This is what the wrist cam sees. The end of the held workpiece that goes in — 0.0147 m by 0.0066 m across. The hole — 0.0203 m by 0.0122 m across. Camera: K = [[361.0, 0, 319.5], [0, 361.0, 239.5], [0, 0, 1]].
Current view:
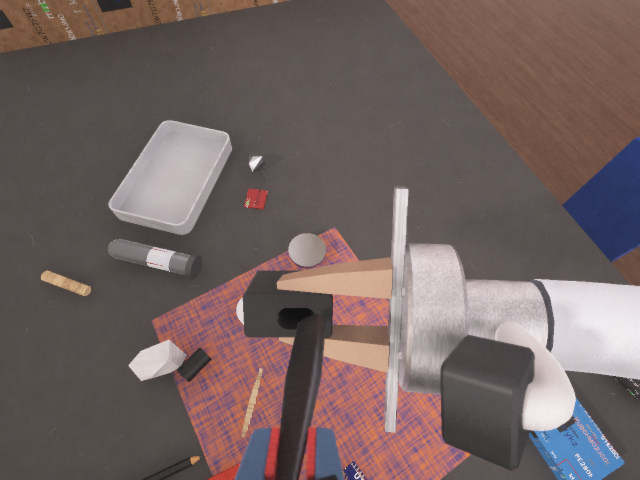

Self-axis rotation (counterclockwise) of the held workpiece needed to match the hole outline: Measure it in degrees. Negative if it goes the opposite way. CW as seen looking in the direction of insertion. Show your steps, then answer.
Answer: Across its leading end, its midline runs from (304, 321) to (320, 316)
Matched to the hole, that would run from (303, 318) to (321, 319)
So it's rolled about 22° counterclockwise
Answer: -22
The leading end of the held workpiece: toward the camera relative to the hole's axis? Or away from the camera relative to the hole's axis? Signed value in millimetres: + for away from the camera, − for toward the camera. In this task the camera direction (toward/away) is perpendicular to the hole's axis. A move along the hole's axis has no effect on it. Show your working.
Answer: Leading end at (312, 319), hole at (296, 318)
Gap along the axis ≈ 10.8 mm
Pushed straight in, it lands at (312, 310)
Its miss has a component of 10.0 px toward the camera
Scale that way ≈ 1.79 px/mm
Offset = 10.0 / 1.79 = 5.6 mm
Answer: -5.6
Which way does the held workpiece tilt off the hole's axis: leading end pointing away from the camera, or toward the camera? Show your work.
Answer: If it were straight, the held workpiece would be seen about 25° from end-on
It's seen about 32° from end-on
Its tail end leans 32 - 25 = 7° away from the camera, so its leading end points toward the camera
Answer: Toward
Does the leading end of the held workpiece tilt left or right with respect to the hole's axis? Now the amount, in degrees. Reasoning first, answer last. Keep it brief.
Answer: Leading end at (312, 319)
50 mm back along its center line: (300, 393)
If it were straight, that would be at (309, 379)
The difference has a component of 7.4 px left
At about 2.79 px/mm, that's 7.4 / 2.79 = 2.7 mm
Its tail end leans asin(2.7 / 50) = 3° that way, so its leading end points right
Answer: 3° right
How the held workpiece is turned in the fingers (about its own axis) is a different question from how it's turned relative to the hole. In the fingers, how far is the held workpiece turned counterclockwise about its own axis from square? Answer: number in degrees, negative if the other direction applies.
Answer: 23
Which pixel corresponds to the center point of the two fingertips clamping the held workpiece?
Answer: (294, 433)
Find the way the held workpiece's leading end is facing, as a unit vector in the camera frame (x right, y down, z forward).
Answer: [0.07, -0.33, 0.94]
